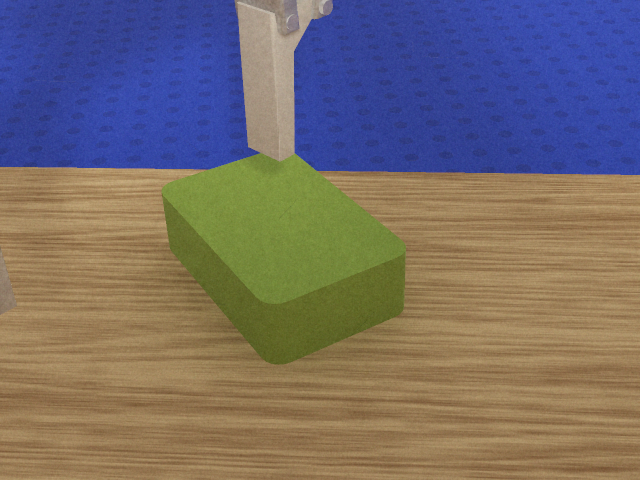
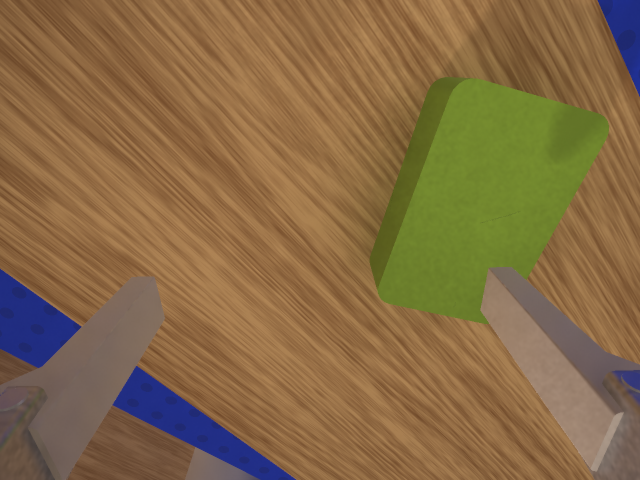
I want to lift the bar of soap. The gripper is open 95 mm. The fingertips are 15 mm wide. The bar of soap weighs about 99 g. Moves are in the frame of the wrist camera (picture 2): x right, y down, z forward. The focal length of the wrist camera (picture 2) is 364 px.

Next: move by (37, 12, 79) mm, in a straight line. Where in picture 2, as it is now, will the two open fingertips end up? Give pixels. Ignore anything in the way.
(300, 296) and (486, 291)

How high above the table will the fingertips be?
-7 mm

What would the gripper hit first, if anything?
The bar of soap

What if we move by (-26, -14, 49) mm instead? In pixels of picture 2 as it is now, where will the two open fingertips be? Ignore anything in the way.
(150, 248) and (372, 242)

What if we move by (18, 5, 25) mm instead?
(239, 301) and (503, 294)
